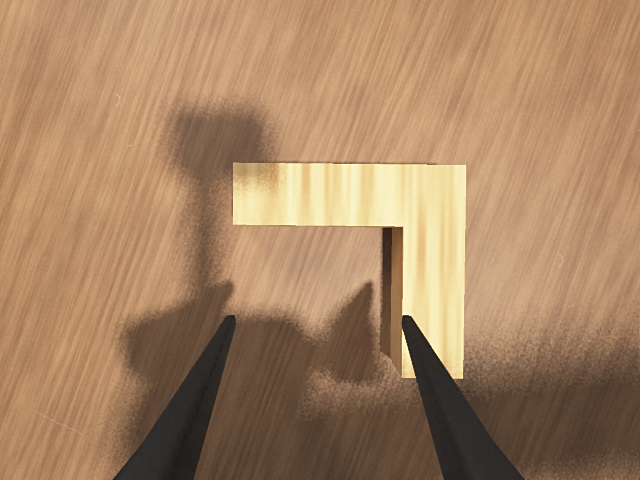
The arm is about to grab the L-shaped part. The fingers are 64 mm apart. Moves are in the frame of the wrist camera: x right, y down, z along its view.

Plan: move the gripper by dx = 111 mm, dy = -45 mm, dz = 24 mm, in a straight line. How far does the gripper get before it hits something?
About 75 mm

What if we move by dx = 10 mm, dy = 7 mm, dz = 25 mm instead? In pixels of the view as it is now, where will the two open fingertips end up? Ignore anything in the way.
(270, 322) and (412, 322)

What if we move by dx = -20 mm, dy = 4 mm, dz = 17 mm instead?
(196, 320) and (346, 320)

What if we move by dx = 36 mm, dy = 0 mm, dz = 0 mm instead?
(329, 319) and (496, 319)
